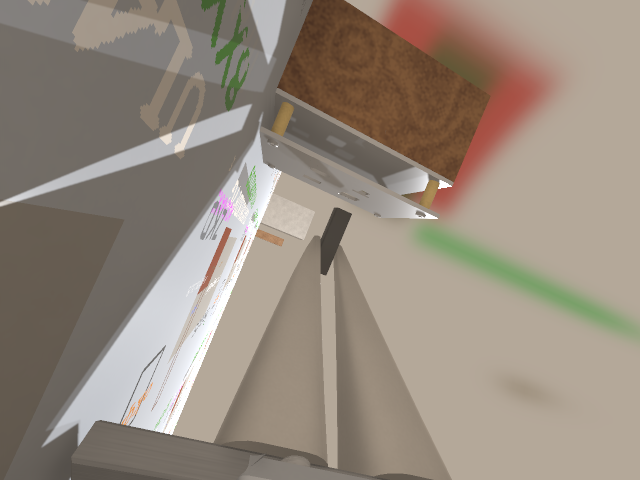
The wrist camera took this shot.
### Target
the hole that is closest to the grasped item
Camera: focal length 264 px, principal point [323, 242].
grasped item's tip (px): [342, 210]
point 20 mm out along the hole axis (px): [335, 229]
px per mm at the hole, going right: 1.8
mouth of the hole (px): [348, 196]
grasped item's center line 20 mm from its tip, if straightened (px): [329, 243]
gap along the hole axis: 9 mm

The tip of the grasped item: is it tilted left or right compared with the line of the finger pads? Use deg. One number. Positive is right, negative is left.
0
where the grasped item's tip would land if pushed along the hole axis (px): [348, 196]
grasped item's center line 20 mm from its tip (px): [329, 243]
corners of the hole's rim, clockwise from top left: [337, 193], [342, 191], [360, 199], [354, 201]

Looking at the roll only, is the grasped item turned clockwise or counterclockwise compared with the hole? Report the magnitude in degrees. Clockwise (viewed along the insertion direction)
Hard to tell from this view: somewhere between 8° clockwise and 20° counterclockwise. A closer look or another angle would help.
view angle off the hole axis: 80°

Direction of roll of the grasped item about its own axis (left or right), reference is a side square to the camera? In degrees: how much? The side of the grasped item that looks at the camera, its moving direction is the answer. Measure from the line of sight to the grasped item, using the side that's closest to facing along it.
Hard to tell from this view: probably between 9° left and 19° right. I'd look again from closer, or from another side.
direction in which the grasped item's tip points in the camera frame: [0.39, -0.92, -0.01]

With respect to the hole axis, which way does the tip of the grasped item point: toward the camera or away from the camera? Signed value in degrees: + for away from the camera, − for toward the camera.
0
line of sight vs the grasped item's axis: 83°

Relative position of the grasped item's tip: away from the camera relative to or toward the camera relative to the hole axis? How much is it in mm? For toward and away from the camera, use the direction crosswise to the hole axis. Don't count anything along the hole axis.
Hard to tell from this view: probably between 7 mm toward and 6 mm away. A closer look or another angle would help.
